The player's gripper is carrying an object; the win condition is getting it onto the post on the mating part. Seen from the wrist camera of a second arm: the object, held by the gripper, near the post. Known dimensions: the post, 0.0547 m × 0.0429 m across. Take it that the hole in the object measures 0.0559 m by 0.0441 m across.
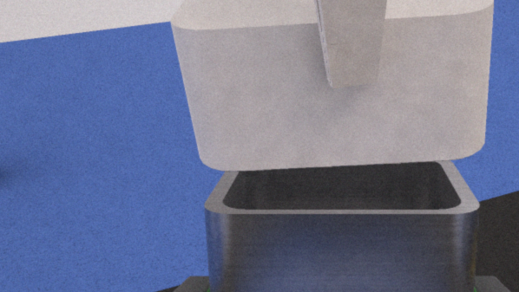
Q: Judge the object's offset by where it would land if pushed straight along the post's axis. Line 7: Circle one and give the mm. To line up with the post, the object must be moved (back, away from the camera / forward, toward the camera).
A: Forward, toward the camera, 8.2 mm

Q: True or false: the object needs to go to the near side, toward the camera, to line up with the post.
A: True

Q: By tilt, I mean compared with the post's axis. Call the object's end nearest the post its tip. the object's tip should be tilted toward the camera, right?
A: yes

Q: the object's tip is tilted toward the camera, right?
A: no

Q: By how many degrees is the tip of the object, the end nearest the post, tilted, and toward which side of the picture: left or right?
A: 4° to the right
